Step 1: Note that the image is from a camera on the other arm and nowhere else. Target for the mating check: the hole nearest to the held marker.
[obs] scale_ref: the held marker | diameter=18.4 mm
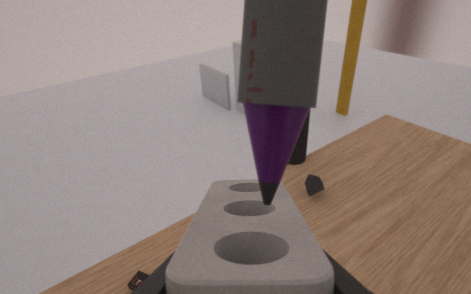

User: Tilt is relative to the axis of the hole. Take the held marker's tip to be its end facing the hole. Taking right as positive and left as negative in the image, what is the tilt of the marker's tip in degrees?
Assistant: -6°

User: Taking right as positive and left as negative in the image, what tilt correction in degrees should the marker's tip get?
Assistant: 6°

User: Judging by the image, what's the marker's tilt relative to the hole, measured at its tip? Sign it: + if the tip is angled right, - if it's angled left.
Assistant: -6°

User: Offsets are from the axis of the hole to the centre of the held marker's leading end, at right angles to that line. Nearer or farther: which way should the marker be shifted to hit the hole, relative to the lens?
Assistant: Farther

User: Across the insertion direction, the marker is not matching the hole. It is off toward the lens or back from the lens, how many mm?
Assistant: Toward the lens, 2.7 mm.

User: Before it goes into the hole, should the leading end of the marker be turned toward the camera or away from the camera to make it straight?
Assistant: toward

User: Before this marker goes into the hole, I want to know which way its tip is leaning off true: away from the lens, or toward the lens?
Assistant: Away from the lens

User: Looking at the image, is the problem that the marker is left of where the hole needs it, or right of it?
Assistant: It's right of it.

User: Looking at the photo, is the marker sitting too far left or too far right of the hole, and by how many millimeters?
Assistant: Too far right, 4.2 mm

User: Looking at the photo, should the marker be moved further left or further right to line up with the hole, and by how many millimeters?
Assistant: Further left, 4.2 mm
